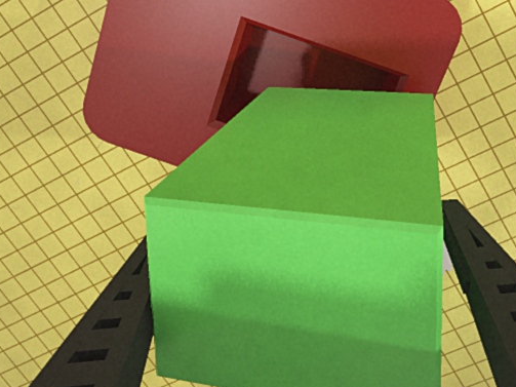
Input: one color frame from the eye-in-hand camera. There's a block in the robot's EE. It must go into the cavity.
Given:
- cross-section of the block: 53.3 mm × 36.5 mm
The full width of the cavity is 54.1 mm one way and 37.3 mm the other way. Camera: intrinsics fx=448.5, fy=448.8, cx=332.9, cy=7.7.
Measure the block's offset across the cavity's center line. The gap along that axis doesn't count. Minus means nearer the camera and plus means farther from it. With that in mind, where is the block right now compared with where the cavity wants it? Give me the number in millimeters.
+10.2 mm
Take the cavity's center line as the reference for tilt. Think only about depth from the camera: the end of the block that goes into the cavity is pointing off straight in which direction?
Away from the camera
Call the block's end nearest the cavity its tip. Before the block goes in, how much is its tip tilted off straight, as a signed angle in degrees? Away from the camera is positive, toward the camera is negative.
+4°
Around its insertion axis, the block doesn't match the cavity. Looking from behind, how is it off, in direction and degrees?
Counter-clockwise by 21°
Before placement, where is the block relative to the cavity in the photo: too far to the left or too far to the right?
It's too far to the right.
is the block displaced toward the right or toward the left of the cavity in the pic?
toward the right
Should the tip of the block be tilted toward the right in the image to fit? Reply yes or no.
no
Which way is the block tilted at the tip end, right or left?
Right
